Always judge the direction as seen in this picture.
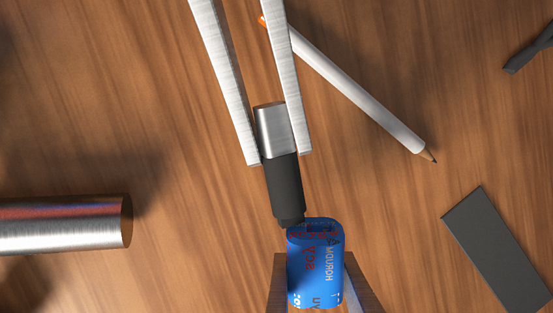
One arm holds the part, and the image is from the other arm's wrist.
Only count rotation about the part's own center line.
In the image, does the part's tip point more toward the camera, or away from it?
Away
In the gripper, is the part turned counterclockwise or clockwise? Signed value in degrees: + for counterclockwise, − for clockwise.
19
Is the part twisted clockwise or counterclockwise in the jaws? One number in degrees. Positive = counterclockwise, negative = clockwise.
19
